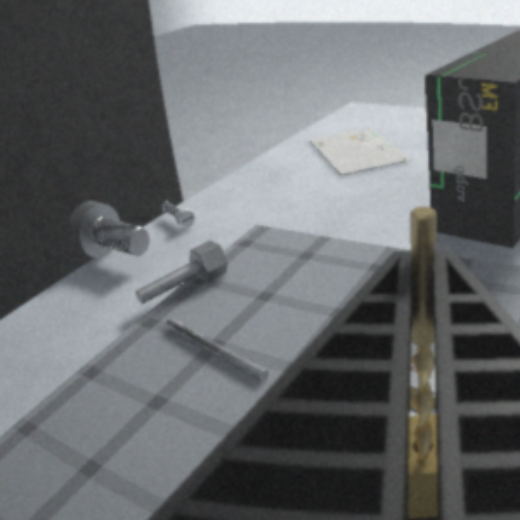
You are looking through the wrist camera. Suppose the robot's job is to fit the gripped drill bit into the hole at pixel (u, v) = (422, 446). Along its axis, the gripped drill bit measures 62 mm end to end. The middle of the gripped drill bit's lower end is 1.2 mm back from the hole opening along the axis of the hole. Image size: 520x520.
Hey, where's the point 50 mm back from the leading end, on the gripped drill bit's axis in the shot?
[422, 271]
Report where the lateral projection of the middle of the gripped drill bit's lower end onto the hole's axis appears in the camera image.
[422, 442]
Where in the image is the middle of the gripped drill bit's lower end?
[422, 457]
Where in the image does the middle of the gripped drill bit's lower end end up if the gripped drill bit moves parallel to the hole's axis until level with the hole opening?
[423, 460]
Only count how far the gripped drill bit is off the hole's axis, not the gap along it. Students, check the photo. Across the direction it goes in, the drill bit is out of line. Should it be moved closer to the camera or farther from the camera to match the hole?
Farther
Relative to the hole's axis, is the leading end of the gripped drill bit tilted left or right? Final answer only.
left
